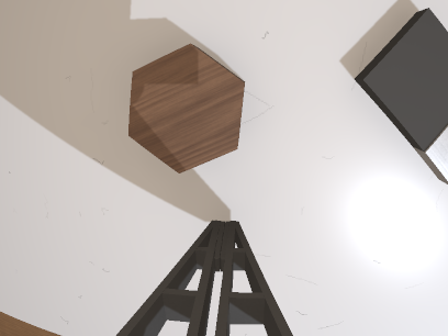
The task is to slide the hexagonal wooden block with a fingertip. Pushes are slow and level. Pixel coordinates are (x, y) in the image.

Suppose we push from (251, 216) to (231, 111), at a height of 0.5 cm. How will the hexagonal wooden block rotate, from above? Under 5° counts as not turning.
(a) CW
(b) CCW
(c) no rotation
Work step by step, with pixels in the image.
In the image, it goes mostly up.
The center of mass is at (187, 107).
The push's line passes right of the center of mass.
Pushing up, right of the center of mass, turns it counterclockwise.
Answer: b
